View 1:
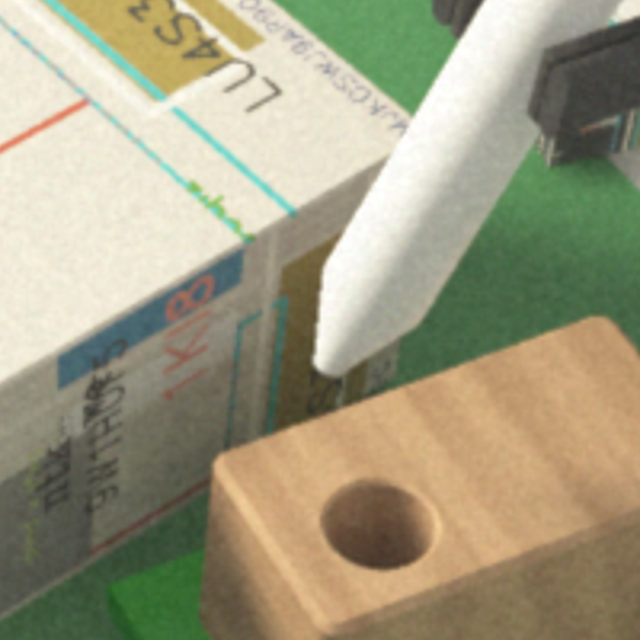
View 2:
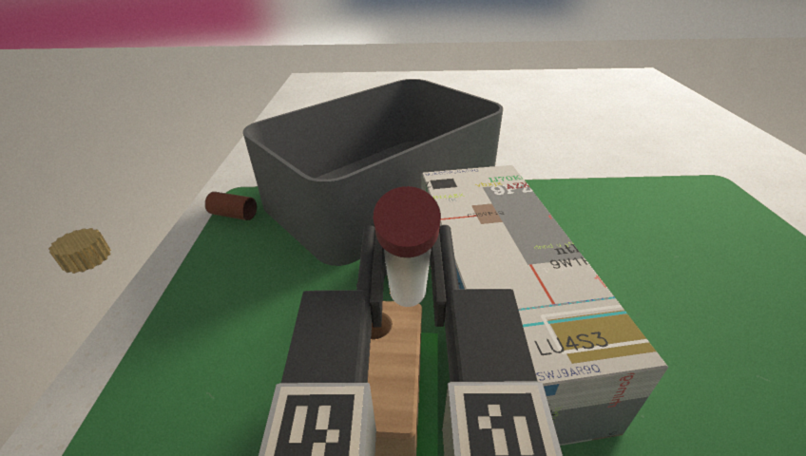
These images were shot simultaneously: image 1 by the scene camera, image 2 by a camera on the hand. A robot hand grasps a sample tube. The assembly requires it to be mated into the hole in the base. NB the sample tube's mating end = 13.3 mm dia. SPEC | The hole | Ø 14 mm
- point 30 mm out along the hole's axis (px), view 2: [369, 273]
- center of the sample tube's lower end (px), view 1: [327, 367]
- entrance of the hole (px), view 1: [380, 524]
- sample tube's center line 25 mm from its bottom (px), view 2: [407, 278]
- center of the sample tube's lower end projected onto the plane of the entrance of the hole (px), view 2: [408, 323]
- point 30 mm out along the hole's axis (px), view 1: [406, 366]
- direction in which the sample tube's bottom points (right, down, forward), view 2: [0.01, 0.43, 0.90]

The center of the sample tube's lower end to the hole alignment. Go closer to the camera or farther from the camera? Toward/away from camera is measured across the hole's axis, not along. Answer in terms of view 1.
closer

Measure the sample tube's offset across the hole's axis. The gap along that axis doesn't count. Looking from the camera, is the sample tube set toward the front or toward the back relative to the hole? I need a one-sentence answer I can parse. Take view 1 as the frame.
It is set toward the back.
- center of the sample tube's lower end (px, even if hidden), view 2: [407, 298]

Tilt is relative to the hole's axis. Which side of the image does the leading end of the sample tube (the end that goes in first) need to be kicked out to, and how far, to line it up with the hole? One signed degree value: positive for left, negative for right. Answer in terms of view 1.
-21°

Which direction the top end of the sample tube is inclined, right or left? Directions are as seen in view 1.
It is inclined to the right.
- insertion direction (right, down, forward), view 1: [0.04, 0.59, 0.80]
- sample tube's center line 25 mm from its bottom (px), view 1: [424, 210]
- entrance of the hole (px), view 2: [374, 324]
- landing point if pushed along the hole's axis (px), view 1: [316, 449]
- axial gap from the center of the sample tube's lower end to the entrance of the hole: 15.9 mm

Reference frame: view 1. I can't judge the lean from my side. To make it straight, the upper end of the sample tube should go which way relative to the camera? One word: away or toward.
toward

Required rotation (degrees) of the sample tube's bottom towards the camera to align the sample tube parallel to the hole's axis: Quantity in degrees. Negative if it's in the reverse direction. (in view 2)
27

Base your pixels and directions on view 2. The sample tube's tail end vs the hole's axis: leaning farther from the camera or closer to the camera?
closer
